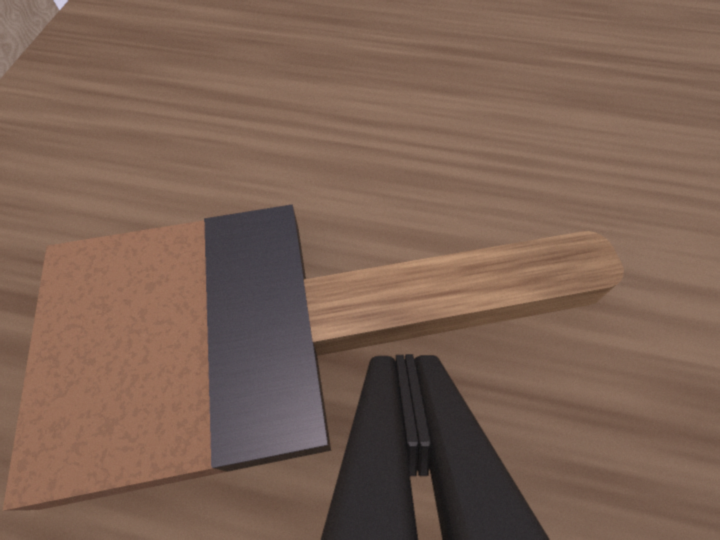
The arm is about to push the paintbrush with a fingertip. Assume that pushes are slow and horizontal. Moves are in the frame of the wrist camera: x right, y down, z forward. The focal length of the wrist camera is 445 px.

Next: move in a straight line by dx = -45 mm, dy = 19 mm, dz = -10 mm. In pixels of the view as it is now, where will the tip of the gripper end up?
(212, 461)

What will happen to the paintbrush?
It slides, and turns clockwise by about 30° (seen from above).

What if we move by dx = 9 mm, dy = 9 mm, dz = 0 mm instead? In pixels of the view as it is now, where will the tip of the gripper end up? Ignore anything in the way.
(440, 404)

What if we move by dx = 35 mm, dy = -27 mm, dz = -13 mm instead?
(566, 261)

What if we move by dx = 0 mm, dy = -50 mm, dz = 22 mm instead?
(396, 186)
